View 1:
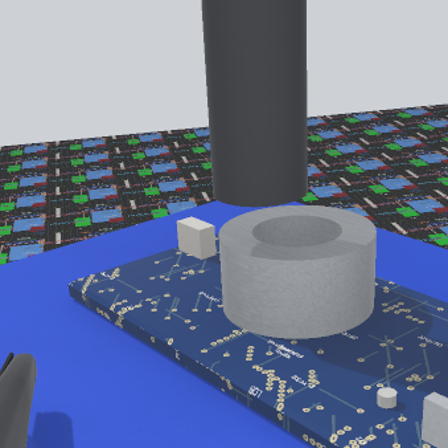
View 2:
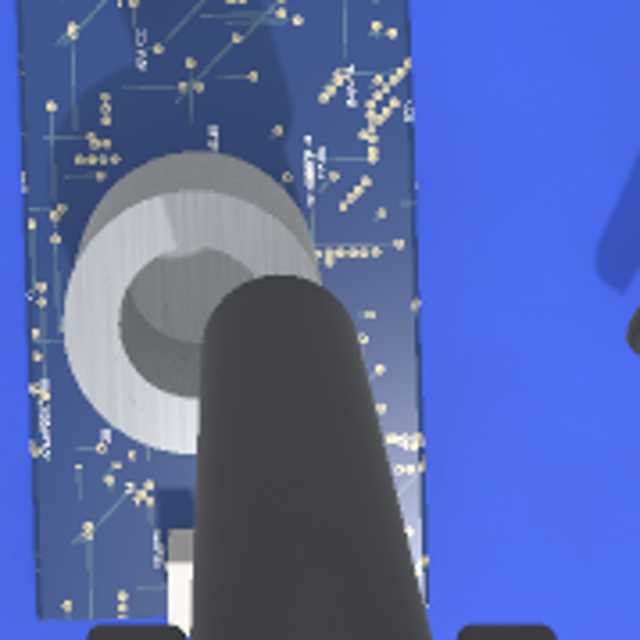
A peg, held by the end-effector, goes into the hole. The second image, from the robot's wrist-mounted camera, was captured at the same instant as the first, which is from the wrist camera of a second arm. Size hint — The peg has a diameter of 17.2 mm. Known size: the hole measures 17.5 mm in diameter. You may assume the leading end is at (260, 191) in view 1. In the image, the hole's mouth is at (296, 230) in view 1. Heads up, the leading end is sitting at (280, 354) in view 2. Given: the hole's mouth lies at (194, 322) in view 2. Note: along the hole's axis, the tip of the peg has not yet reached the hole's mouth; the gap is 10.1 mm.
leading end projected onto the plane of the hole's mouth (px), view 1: (262, 244)
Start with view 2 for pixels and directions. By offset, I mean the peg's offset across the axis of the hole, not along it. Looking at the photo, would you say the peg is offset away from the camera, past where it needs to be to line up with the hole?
No
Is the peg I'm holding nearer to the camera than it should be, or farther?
It's nearer than it should be.
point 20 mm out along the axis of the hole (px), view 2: (190, 407)
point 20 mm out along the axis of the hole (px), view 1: (295, 126)
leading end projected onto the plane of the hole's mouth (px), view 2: (276, 314)
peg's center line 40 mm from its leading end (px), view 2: (304, 589)
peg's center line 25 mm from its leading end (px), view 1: (255, 47)
